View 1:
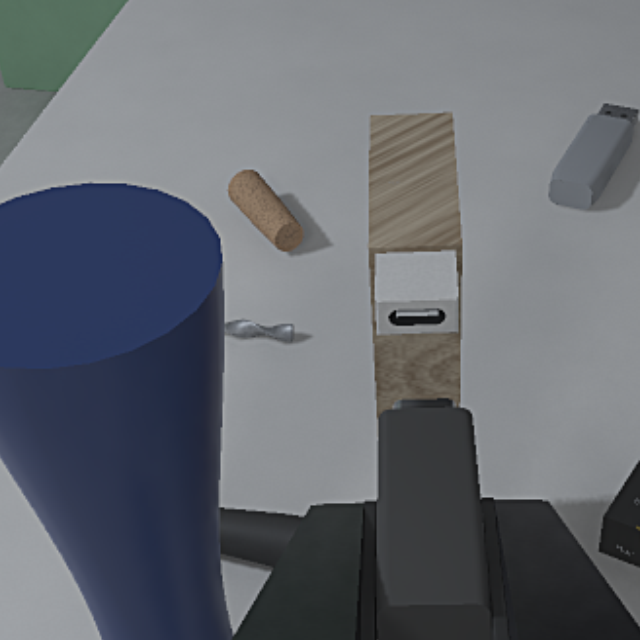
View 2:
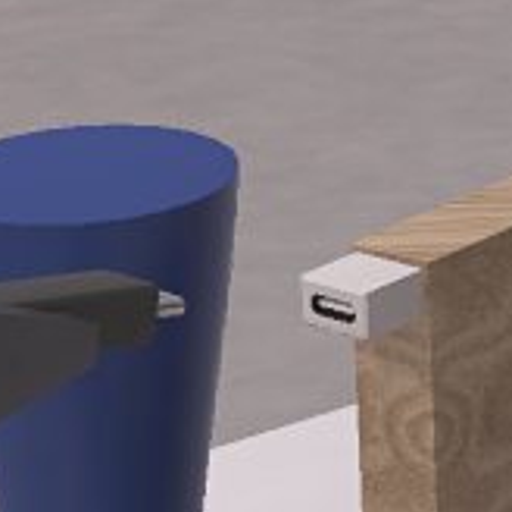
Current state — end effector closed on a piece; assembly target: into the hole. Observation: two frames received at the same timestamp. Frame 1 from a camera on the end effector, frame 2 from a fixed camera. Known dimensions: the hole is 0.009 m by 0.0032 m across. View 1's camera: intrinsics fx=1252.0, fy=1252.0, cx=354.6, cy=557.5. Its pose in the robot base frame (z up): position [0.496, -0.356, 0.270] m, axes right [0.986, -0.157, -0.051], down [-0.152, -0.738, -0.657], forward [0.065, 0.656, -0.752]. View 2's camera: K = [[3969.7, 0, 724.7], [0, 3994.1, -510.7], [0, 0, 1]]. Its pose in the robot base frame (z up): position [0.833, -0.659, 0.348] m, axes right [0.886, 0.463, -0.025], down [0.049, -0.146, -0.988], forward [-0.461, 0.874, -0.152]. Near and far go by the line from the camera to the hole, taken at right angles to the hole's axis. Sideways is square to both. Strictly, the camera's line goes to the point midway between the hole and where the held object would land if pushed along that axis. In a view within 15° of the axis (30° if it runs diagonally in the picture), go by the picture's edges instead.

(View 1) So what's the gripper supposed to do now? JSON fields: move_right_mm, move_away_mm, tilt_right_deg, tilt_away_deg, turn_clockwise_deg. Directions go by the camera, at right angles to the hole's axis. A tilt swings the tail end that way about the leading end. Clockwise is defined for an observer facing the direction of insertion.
{"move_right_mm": -0.6, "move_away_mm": 11.6, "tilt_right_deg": 0, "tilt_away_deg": 12, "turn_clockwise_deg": 0}
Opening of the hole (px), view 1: (417,317)
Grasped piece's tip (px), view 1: (424,406)
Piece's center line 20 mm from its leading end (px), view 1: (427,491)
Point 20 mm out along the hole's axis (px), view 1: (419,402)
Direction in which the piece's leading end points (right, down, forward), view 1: [0.02, -0.61, 0.79]
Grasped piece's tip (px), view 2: (164,301)
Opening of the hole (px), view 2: (333,308)
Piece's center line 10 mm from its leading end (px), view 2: (112,308)
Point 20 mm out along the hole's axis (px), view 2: (235,351)
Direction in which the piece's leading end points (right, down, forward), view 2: [0.60, 0.07, 0.80]
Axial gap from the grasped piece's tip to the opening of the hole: 34 mm
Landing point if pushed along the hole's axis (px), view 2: (332,232)
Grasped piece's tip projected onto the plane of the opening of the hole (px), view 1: (419,255)
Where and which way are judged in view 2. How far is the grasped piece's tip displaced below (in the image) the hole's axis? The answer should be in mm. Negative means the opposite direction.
-10
